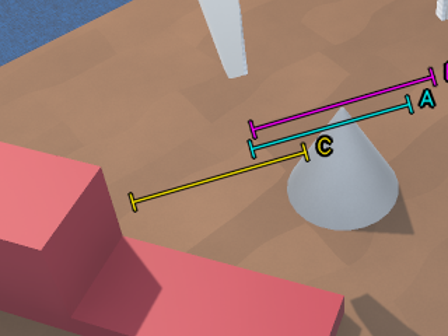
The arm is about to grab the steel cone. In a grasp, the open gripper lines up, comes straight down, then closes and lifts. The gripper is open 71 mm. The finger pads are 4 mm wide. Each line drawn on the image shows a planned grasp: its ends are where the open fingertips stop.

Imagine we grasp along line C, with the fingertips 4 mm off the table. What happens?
A finger hits the steel cone on the way in.
